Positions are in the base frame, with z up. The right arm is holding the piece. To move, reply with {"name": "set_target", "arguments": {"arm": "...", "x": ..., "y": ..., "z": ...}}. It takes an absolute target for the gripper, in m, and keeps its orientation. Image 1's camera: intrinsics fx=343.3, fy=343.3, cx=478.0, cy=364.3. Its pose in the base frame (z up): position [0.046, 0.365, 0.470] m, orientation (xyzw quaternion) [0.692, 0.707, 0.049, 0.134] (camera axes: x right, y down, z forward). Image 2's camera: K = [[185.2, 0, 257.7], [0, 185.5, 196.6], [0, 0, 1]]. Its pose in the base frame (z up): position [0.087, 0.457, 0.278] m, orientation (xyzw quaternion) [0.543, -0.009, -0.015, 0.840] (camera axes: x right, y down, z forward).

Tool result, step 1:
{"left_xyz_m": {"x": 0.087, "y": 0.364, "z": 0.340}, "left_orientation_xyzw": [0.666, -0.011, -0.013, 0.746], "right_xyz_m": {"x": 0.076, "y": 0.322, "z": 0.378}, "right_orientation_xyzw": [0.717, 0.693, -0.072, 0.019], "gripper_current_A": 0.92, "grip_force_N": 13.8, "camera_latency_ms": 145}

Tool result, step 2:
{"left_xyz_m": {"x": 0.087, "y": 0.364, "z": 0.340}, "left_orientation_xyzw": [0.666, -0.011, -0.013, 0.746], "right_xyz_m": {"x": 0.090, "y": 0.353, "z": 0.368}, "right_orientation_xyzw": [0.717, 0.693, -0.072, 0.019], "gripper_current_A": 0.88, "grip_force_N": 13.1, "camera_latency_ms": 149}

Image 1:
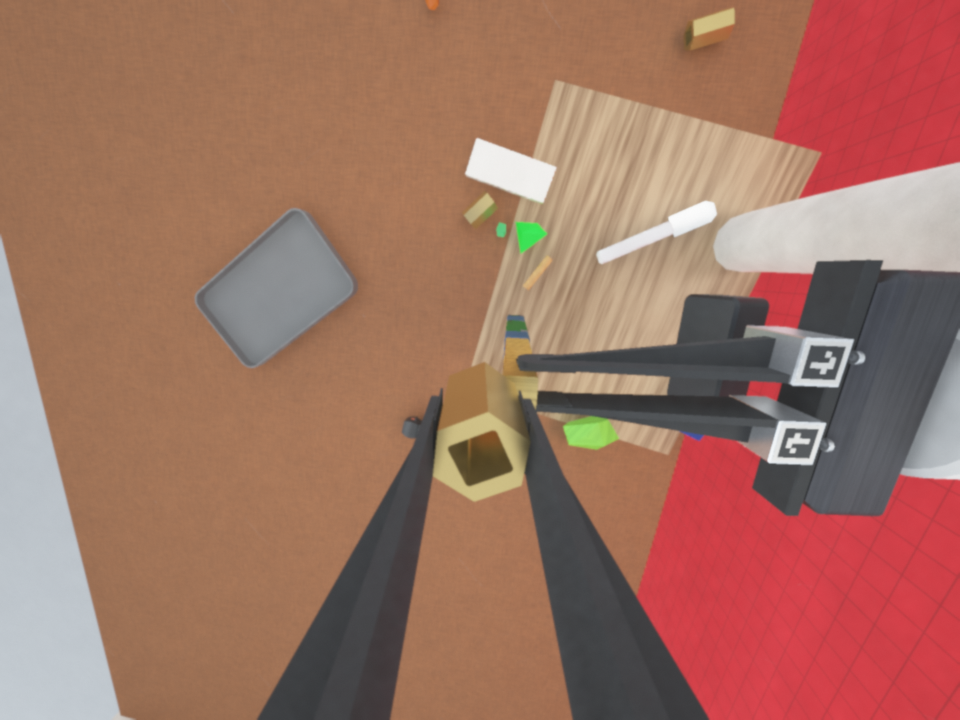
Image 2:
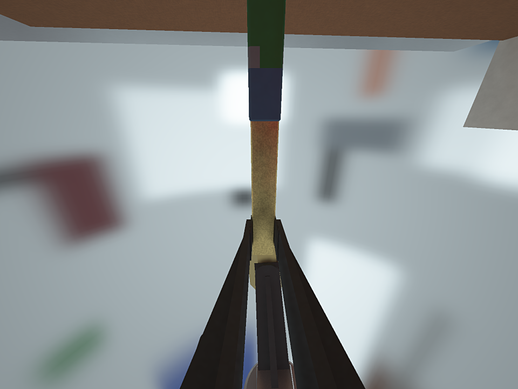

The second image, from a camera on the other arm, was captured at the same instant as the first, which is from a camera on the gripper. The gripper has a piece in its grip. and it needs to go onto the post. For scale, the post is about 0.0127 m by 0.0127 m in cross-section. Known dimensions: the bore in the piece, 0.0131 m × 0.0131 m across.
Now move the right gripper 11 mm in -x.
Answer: {"name": "set_target", "arguments": {"arm": "right", "x": 0.079, "y": 0.353, "z": 0.368}}
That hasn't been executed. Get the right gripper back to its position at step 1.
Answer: {"name": "set_target", "arguments": {"arm": "right", "x": 0.076, "y": 0.322, "z": 0.378}}
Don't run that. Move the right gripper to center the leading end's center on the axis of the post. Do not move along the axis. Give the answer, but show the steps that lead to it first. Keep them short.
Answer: Now at {"x": 0.090, "y": 0.353, "z": 0.368}
Move by {"x": -0.001, "y": 0.014, "z": 0.000}
x: 0.090 - 0.001 = 0.089
y: 0.353 + 0.014 = 0.367
z: 0.368 + 0.000 = 0.368
Answer: {"name": "set_target", "arguments": {"arm": "right", "x": 0.089, "y": 0.367, "z": 0.368}}
